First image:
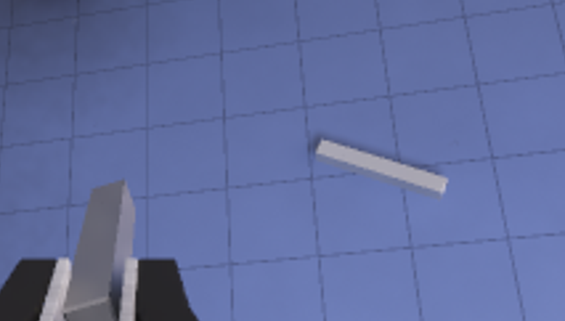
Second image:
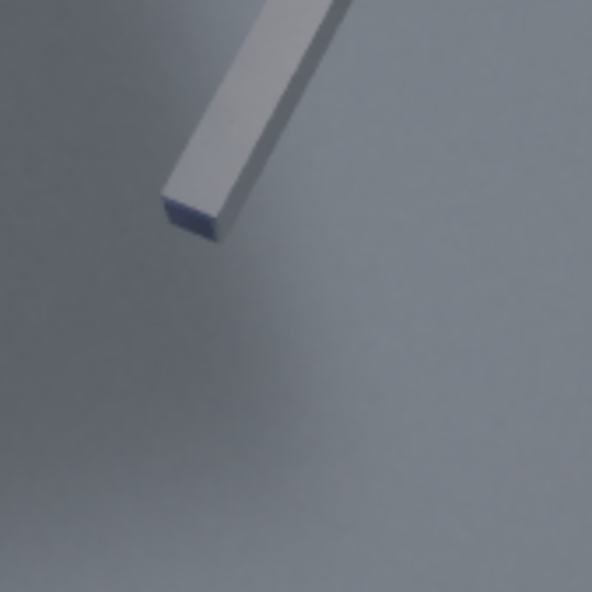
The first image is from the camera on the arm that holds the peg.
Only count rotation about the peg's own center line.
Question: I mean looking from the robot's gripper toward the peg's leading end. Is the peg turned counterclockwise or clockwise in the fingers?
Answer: counterclockwise
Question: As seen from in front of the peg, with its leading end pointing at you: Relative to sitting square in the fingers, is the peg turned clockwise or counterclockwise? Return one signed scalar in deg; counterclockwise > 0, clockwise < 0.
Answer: -17
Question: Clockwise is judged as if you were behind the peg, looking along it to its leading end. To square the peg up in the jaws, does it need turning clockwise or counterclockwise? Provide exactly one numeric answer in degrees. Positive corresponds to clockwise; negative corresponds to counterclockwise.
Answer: 17
